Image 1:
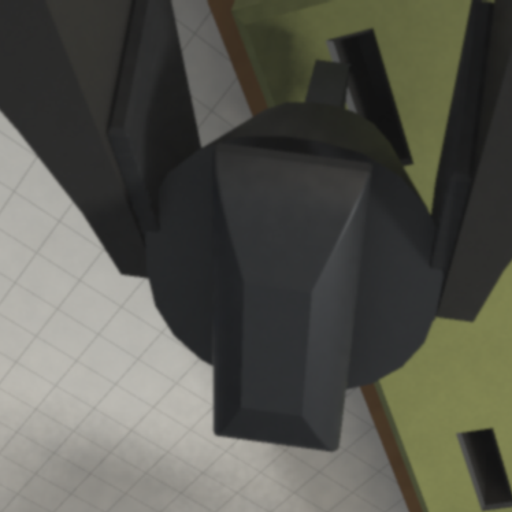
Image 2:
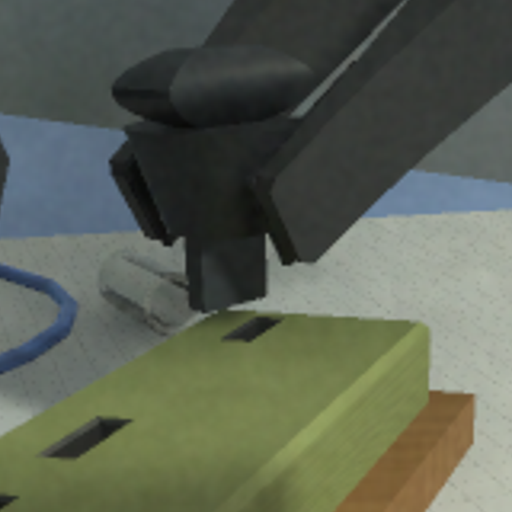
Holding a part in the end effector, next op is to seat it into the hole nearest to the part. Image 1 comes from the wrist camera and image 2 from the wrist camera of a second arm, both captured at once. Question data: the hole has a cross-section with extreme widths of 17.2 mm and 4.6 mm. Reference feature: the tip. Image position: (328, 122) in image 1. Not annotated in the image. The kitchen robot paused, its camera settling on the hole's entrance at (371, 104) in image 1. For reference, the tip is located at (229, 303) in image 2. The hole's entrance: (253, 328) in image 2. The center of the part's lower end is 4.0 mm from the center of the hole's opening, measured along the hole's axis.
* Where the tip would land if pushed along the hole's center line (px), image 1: (332, 106)
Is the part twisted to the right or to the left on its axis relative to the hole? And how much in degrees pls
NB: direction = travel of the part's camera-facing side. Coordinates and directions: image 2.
Left, 23 degrees
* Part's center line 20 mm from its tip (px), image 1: (306, 215)
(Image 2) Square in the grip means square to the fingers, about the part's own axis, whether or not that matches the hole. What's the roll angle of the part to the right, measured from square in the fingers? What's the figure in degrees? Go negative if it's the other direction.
0
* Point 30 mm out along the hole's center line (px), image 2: (246, 157)
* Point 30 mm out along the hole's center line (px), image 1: (346, 243)
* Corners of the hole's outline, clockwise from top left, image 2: (223, 339), (257, 317), (280, 319), (248, 340)
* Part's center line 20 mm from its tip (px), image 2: (222, 190)
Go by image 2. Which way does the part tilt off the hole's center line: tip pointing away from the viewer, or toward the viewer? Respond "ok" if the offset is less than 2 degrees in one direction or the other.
ok
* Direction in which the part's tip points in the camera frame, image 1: [0.11, -0.73, 0.67]
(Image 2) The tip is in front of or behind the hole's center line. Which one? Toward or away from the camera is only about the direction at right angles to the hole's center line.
Behind
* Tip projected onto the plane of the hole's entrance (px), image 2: (230, 325)
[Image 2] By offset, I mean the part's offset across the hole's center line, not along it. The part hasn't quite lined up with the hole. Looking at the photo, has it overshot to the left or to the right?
It has overshot to the left.
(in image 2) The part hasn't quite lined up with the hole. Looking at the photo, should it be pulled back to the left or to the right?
It should be pulled back to the right.
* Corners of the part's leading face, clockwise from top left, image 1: (317, 59), (349, 63), (338, 180), (309, 176)
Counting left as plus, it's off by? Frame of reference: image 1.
5 mm
